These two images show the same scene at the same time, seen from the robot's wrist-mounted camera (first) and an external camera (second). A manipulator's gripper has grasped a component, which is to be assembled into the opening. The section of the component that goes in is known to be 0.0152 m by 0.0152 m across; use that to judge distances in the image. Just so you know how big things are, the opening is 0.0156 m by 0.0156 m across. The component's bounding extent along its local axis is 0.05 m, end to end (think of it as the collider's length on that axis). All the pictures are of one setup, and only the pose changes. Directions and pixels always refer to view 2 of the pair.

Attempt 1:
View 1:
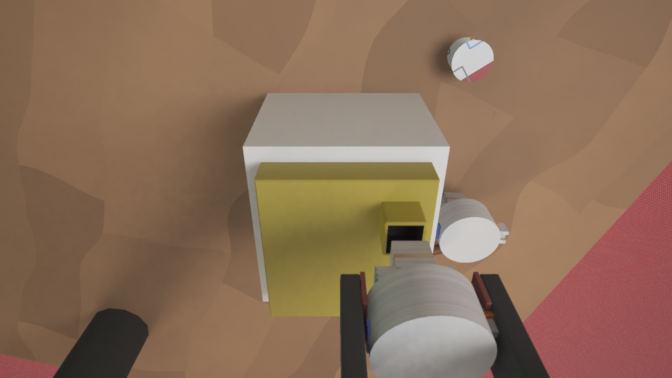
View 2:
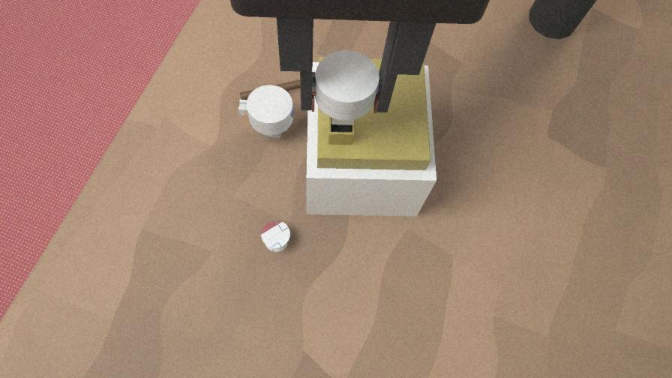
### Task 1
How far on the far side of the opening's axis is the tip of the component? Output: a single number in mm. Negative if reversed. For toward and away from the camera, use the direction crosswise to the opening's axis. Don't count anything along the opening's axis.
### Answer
0.0

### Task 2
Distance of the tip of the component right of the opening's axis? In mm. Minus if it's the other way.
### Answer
0.0

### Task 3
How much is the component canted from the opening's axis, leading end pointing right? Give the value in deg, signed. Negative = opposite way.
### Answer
0

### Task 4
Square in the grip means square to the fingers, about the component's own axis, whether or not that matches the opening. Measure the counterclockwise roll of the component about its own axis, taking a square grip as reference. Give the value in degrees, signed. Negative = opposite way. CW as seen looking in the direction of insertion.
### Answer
0
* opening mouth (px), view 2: (341, 122)
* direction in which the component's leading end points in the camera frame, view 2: [-0.05, 0.38, 0.93]
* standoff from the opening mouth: 9.9 mm

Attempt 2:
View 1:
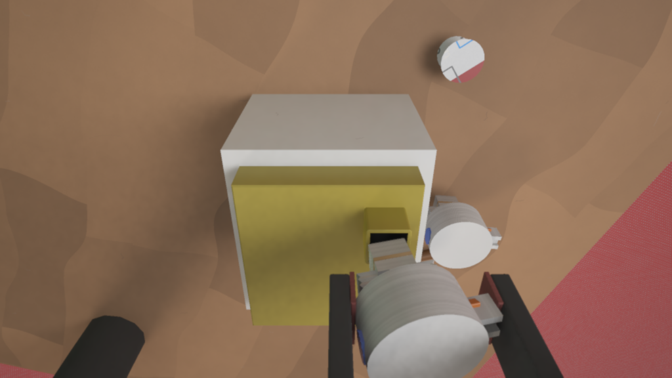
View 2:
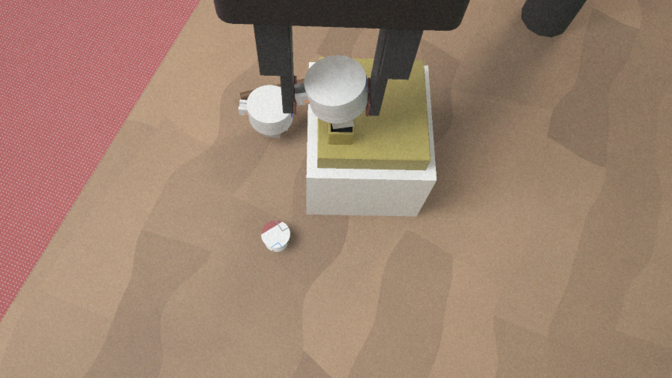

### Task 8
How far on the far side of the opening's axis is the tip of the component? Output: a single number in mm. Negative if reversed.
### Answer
2.0

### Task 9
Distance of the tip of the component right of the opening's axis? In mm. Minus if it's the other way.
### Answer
0.5

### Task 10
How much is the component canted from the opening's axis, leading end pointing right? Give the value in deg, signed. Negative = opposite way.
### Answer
9

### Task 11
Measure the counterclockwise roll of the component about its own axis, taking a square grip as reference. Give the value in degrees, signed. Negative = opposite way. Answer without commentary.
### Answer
5
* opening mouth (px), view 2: (341, 122)
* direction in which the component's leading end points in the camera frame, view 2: [0.11, 0.38, 0.92]
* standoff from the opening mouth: 2.0 mm

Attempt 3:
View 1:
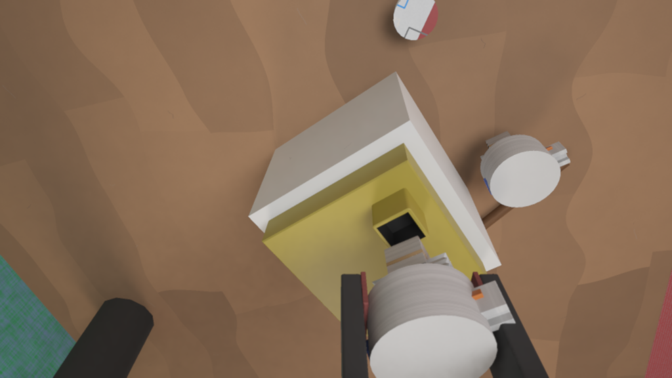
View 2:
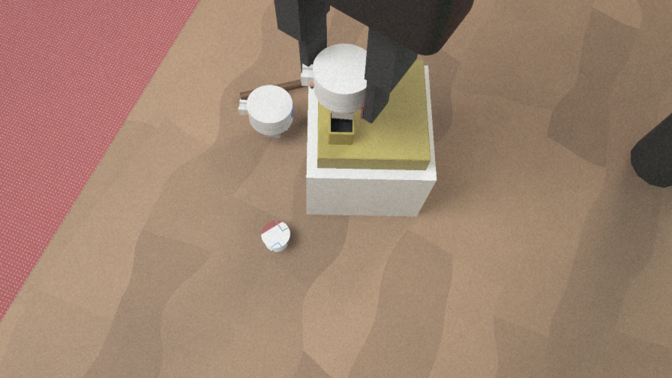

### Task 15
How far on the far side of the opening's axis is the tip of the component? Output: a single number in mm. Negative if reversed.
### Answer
5.1

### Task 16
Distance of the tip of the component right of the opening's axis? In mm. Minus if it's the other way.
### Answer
0.0

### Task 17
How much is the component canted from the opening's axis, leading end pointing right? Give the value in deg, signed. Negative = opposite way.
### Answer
3

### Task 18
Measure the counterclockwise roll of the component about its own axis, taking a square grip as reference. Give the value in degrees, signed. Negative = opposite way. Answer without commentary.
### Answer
29
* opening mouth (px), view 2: (341, 122)
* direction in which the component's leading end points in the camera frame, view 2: [0.00, 0.40, 0.92]
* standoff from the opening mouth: 9.2 mm

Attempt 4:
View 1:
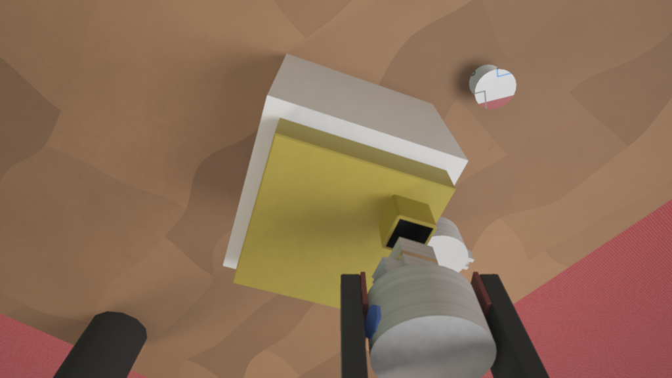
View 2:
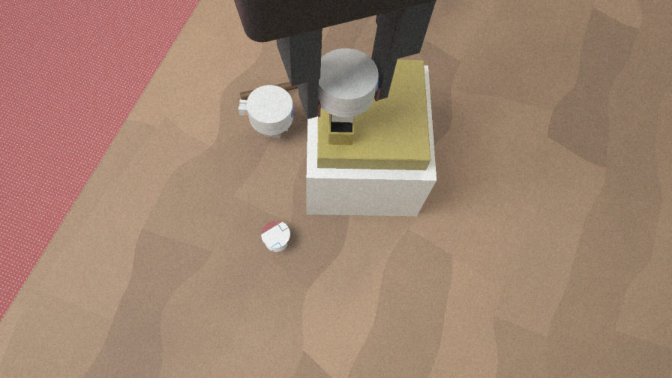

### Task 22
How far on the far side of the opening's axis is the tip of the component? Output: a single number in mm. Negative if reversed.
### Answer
3.8

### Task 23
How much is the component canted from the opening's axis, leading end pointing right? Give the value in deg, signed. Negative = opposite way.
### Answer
0

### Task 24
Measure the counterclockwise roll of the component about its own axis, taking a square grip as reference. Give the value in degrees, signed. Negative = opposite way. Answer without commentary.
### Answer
-20
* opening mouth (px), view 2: (341, 122)
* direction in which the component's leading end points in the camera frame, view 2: [-0.05, 0.38, 0.92]
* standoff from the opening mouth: 6.9 mm

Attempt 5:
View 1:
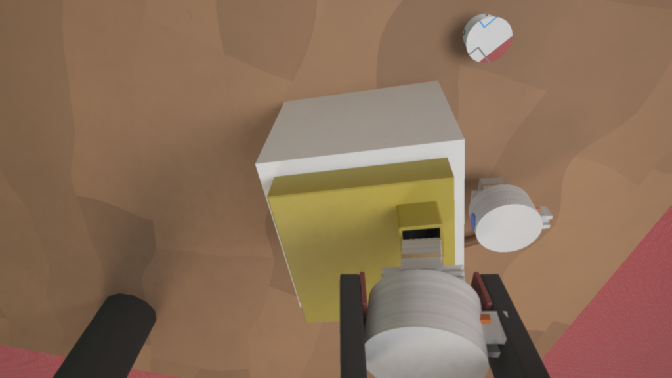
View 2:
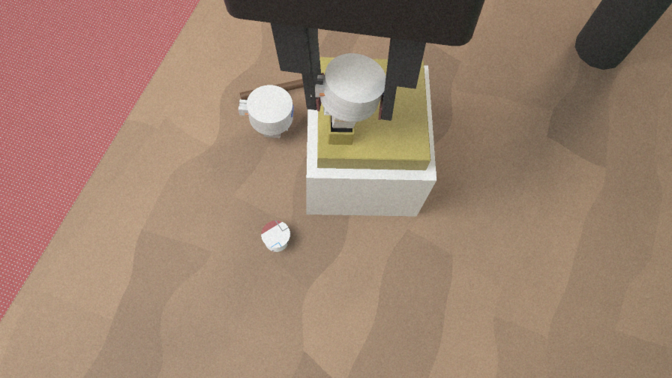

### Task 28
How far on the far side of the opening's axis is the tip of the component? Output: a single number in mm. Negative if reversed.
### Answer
0.0

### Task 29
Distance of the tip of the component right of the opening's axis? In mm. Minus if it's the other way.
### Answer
0.0

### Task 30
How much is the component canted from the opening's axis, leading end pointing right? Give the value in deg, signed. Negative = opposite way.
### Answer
-6

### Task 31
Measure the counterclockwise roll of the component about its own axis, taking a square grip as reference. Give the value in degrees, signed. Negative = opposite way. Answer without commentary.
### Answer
14
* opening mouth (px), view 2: (341, 122)
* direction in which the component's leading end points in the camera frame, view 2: [-0.17, 0.42, 0.89]
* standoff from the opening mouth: 5.1 mm

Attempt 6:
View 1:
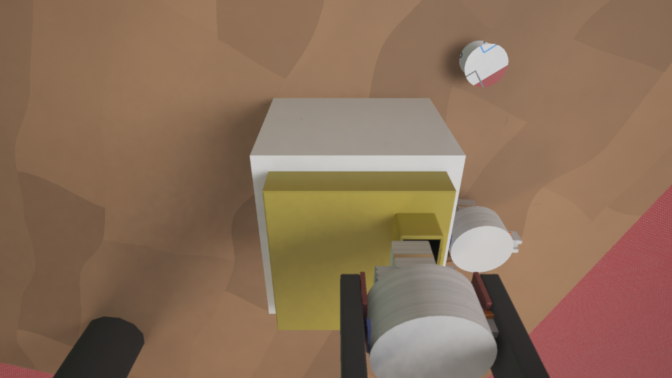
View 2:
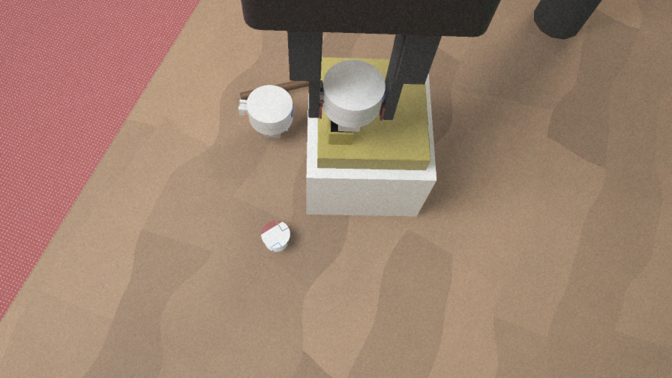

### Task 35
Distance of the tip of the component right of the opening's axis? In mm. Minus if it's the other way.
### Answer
5.1

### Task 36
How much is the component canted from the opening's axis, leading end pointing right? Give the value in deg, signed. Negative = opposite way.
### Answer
0

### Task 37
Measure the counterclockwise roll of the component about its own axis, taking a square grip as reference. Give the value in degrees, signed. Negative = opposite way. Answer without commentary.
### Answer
0
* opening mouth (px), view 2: (341, 122)
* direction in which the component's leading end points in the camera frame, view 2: [-0.05, 0.38, 0.93]
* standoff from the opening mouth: 0.5 mm
